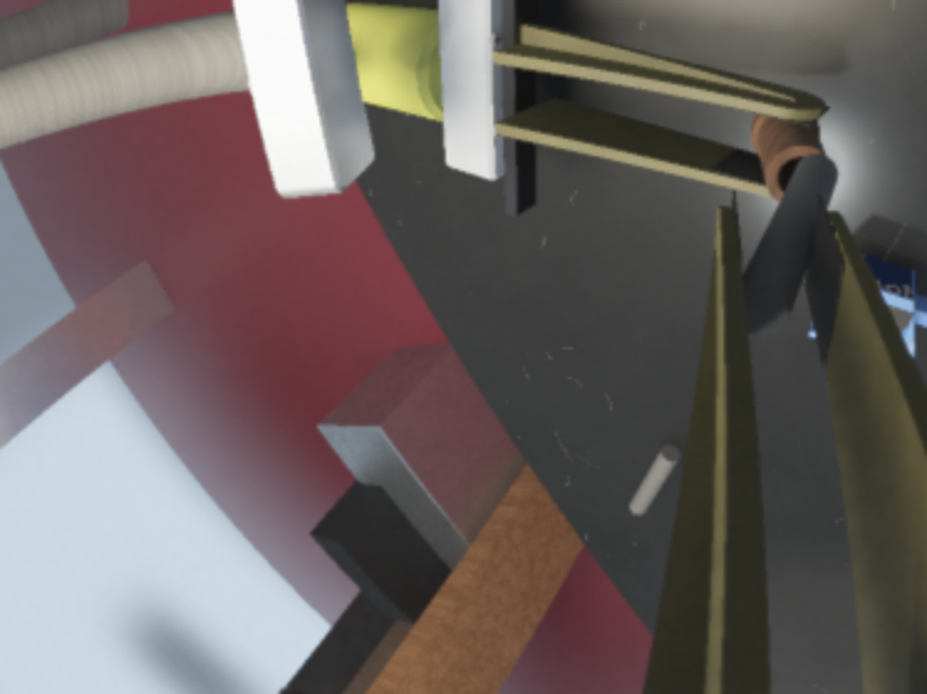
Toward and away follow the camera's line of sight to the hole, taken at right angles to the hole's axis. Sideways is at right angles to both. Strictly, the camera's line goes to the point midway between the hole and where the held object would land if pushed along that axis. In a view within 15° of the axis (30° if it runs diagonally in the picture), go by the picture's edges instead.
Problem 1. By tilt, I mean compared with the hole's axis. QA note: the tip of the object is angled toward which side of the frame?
Right

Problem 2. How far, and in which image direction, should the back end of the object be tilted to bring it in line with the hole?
16.5° to the right

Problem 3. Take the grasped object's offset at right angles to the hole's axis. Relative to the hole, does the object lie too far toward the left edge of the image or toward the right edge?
It lies too far toward the right edge.
